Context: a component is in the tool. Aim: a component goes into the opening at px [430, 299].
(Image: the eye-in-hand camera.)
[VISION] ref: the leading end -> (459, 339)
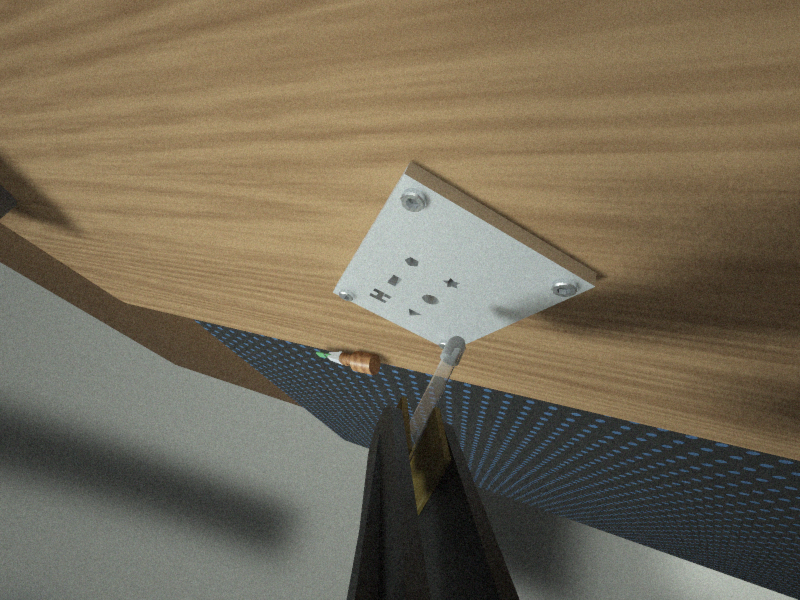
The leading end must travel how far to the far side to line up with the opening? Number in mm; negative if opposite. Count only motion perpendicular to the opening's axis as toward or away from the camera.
8.8

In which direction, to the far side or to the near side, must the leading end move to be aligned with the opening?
Far side

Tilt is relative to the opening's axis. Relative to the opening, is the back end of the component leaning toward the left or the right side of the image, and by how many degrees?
Toward the left side, 9 degrees

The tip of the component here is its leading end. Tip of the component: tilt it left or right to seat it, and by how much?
Left by 9°
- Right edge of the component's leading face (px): (464, 342)
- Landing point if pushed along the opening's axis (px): (470, 298)

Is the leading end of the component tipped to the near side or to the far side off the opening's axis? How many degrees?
Far side, 7°

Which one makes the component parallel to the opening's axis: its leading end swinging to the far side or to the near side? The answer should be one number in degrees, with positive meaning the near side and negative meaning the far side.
7
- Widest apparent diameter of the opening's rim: 17 px
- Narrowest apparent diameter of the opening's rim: 9 px
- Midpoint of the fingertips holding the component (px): (407, 426)
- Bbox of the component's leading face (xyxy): [453, 335, 465, 343]
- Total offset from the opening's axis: 16.1 mm
